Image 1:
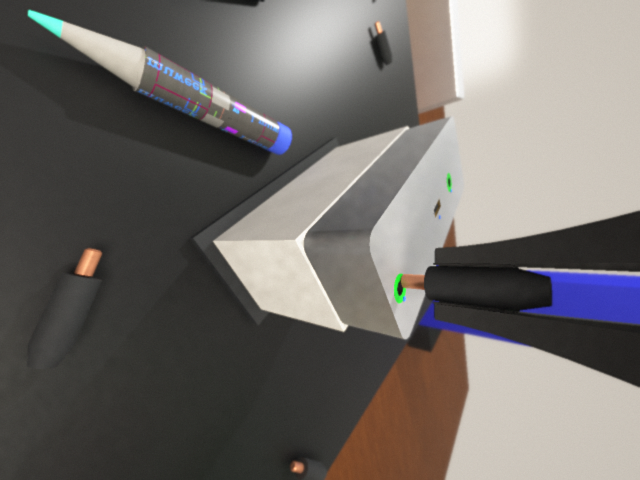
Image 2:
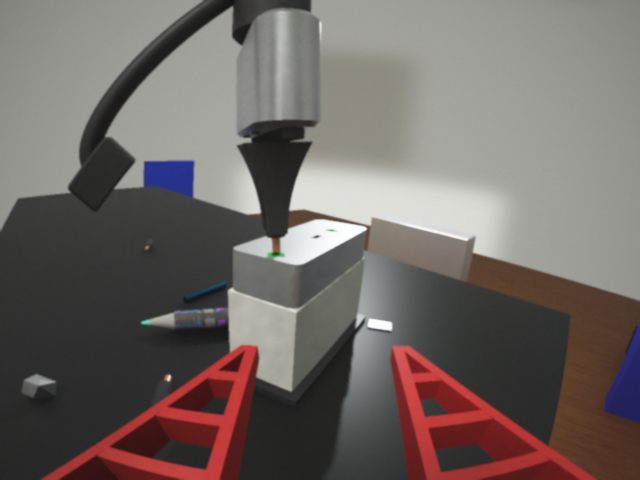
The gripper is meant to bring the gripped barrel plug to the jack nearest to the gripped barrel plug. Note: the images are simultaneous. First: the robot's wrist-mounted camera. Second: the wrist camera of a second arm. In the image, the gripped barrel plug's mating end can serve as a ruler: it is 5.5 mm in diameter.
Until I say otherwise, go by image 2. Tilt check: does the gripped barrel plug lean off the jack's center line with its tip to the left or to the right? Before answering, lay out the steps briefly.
Tip at (276, 252)
10 mm back along its center line: (275, 237)
If it were straight, that would be at (277, 237)
The difference has a component of 1.5 px to the left
At about 1.57 px/mm, that's 1.5 / 1.57 = 1.0 mm
Its tail end leans asin(1.0 / 10) = 6° that way, so its tip points to the right
So: Right
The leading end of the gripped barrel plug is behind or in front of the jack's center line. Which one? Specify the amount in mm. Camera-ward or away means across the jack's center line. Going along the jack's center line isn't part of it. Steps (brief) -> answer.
Image 2: tip at (276, 252), jack at (275, 254)
Image 1: tip at (402, 280), jack at (400, 288)
Let g be the gap along the axis, d the offset away from image 2's camera, and s the offset to the right in image 2
s ≈ 0.4 mm
In image 2 it looks 1.3 mm out along the axis: 0.95 g + 0.3 d = 1.3
In image 1 it looks -3.0 mm across the axis (down is positive): -0.98 d + 0.2 s = -3.0
Solving: g = 0.4 mm, d = 3.1 mm
So: Behind, 3.1 mm
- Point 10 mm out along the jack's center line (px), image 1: (426, 291)
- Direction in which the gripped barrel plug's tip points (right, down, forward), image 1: [-0.70, 0.05, 0.71]
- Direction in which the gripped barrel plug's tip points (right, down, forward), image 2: [0.01, 0.97, 0.26]
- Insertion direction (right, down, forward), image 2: [-0.08, 0.96, 0.25]
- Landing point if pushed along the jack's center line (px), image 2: (276, 252)
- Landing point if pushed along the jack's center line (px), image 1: (401, 280)
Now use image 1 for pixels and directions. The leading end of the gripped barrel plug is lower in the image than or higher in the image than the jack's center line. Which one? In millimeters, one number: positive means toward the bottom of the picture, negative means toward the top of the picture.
-2.9
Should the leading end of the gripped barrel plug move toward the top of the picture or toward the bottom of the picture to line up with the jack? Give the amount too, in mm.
Down, 2.9 mm
